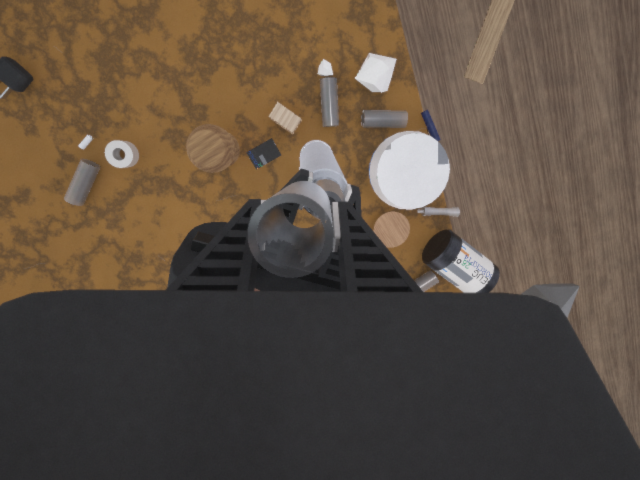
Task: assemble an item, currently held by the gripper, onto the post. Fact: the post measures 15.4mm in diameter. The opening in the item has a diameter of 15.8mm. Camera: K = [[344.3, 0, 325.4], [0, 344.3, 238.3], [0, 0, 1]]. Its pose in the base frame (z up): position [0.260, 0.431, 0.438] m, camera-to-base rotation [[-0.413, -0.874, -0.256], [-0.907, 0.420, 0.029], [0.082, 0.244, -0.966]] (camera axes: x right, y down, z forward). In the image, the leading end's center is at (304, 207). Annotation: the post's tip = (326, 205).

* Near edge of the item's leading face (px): (300, 180)
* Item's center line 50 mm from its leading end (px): (291, 235)
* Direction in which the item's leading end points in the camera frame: [0.00, -0.22, 0.98]
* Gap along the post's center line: 4 mm
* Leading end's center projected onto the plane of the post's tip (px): (303, 203)
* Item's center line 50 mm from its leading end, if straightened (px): (305, 271)
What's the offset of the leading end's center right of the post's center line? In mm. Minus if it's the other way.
-9
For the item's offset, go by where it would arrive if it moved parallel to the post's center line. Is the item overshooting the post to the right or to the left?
left
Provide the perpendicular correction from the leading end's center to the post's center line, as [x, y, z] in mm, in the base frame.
[-4.5, -7.8, 0.0]
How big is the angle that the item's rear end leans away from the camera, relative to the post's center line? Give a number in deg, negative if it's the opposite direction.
-11
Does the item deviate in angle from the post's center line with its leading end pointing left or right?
Right
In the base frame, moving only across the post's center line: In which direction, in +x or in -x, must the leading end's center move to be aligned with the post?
-x
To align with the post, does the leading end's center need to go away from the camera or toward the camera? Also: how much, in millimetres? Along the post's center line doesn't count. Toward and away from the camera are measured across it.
Away, 2 mm
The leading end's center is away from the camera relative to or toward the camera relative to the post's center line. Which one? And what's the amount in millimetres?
Toward, 2 mm
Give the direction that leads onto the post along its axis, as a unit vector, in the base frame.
[0.14, -0.08, -0.99]
